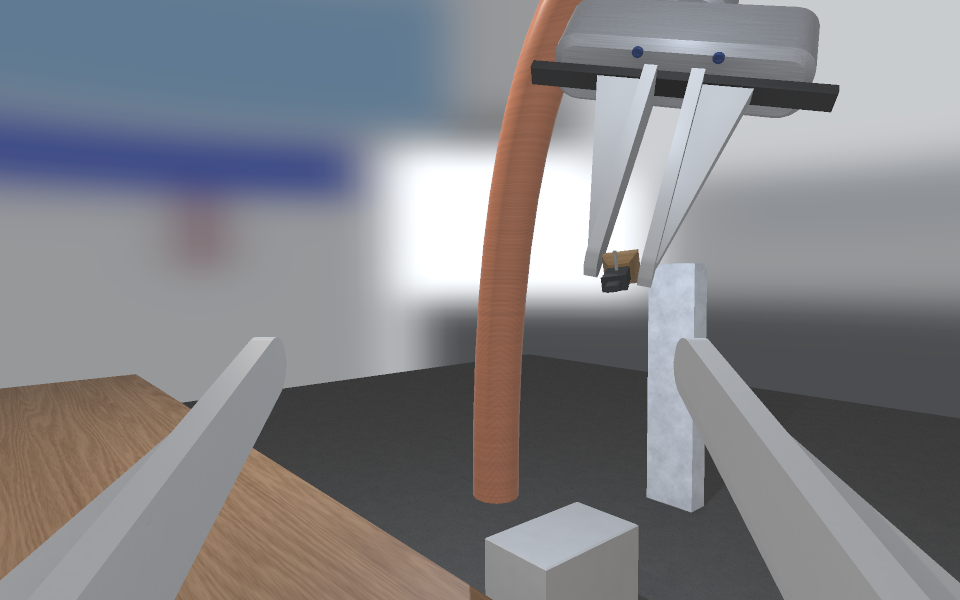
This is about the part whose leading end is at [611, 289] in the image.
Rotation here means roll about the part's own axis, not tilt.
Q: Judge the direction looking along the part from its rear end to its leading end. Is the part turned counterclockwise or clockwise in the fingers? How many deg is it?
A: 17.0 degrees clockwise
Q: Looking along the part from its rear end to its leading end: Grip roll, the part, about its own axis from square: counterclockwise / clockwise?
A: Clockwise
